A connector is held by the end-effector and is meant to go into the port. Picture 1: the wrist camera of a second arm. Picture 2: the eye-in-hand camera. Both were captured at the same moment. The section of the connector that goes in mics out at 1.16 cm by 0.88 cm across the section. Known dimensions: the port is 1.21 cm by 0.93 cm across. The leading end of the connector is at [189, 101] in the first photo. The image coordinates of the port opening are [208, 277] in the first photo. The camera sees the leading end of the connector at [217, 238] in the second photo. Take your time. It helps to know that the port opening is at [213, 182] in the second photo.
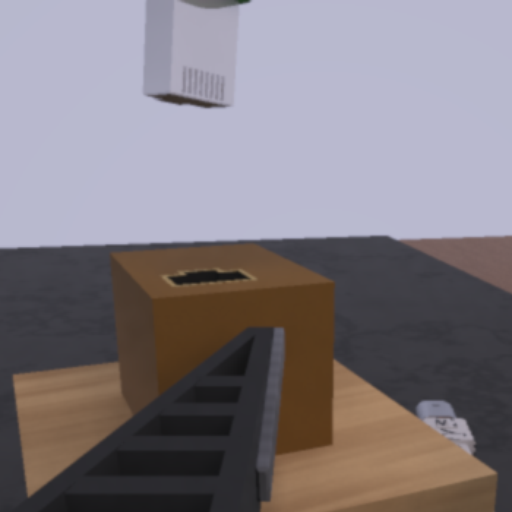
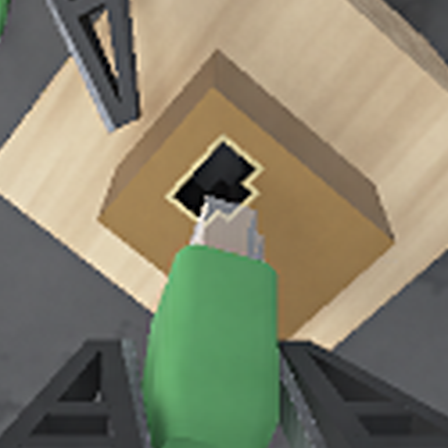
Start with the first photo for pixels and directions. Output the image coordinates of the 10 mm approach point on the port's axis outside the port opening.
[206, 214]

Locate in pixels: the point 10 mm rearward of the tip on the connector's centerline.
[192, 29]

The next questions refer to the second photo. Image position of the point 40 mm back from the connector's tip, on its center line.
[200, 441]

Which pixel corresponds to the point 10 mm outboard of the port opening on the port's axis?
[211, 204]

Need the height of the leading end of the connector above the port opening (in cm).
2.7 cm

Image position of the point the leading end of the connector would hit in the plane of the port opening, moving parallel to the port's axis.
[221, 174]

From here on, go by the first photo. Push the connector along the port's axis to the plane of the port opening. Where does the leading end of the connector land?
[197, 278]

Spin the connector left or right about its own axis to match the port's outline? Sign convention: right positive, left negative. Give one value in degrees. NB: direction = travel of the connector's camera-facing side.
-24

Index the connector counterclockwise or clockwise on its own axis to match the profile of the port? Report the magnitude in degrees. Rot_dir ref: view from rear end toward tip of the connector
clockwise, 24 degrees

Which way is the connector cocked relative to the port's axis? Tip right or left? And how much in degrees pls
left, 5 degrees

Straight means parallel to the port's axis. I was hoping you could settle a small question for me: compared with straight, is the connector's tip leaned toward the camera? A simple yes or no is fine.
Yes

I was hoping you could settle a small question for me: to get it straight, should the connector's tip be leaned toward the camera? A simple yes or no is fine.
No

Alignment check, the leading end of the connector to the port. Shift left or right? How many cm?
right, 0.2 cm

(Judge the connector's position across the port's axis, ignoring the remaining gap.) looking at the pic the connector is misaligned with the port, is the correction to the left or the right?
to the right

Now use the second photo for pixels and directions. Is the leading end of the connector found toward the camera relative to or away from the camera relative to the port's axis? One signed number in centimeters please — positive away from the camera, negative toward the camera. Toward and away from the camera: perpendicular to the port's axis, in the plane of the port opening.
-0.1

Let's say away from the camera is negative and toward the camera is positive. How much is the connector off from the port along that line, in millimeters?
+1 mm

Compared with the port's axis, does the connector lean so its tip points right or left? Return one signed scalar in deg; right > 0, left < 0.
0
